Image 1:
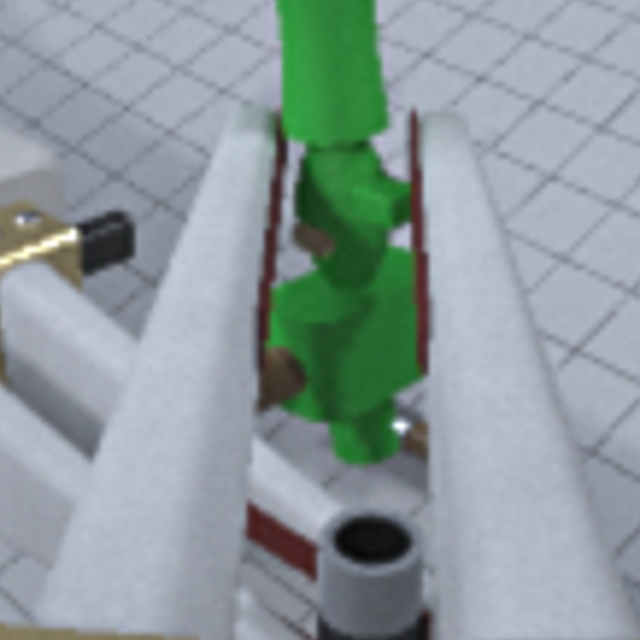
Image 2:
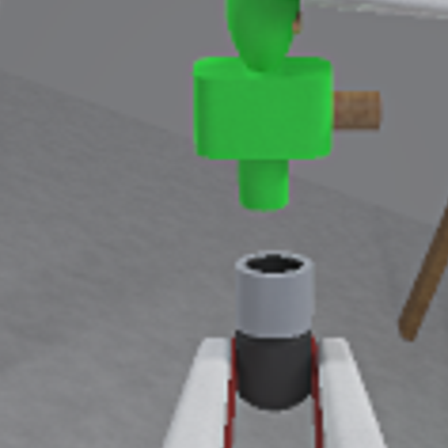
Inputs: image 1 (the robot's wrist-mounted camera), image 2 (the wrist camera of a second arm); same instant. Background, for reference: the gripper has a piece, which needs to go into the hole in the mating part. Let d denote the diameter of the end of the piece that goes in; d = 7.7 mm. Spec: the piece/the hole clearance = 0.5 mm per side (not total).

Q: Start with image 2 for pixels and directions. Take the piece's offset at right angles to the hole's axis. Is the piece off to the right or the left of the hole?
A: It's off to the left.

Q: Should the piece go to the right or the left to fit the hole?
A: It should go to the right.

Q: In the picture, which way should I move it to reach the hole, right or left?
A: right

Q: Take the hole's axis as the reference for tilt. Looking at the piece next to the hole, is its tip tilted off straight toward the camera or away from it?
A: Its tip is tilted off away from the camera.

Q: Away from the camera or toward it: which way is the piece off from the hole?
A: toward
